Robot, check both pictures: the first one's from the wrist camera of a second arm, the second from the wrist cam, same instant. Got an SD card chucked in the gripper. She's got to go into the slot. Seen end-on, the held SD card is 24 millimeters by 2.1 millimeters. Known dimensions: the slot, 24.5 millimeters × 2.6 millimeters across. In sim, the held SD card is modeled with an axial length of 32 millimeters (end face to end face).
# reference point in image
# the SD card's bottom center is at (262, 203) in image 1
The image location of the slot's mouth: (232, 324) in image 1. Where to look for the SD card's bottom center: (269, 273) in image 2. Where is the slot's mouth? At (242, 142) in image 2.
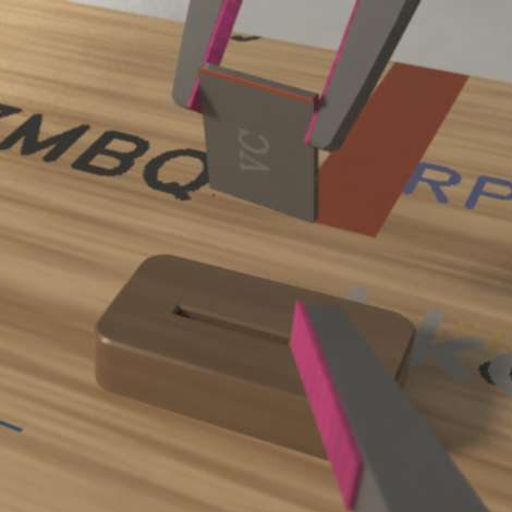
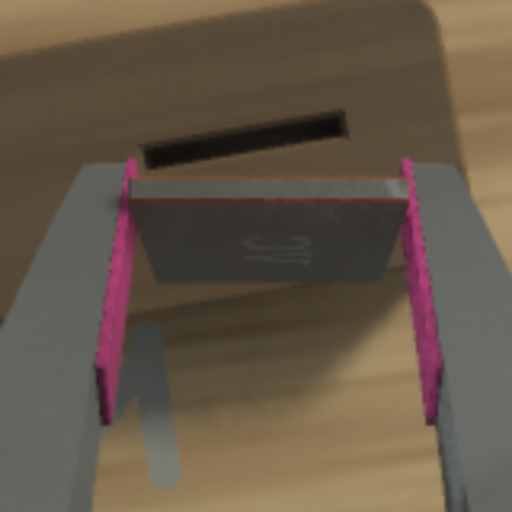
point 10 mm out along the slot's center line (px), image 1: (235, 285)
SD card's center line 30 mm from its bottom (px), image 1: (257, 88)
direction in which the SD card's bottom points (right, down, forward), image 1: [0.19, 0.63, 0.76]
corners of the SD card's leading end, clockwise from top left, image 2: (157, 263), (381, 263), (381, 282), (156, 282)
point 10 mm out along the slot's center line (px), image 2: (240, 136)
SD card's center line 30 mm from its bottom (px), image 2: (268, 195)
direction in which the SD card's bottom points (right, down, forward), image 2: [0.00, 0.28, 0.96]
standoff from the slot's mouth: 21 mm
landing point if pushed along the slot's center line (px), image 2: (269, 269)
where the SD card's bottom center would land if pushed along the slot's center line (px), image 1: (254, 282)
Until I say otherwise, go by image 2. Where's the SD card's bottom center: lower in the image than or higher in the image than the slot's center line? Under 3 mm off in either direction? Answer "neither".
lower
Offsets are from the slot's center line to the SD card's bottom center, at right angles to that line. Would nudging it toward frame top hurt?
No
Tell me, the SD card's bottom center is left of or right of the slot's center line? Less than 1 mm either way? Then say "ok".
right
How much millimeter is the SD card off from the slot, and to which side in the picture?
3 mm to the right
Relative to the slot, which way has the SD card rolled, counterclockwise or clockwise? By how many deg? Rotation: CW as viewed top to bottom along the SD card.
clockwise, 9.9°
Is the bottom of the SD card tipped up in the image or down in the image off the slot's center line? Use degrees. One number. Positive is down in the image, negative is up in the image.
14.3
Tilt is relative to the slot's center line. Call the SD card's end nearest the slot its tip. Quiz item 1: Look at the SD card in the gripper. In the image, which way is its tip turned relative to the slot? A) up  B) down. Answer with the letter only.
B
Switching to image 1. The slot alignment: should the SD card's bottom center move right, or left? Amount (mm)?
left, 4 mm
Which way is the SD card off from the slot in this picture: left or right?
right
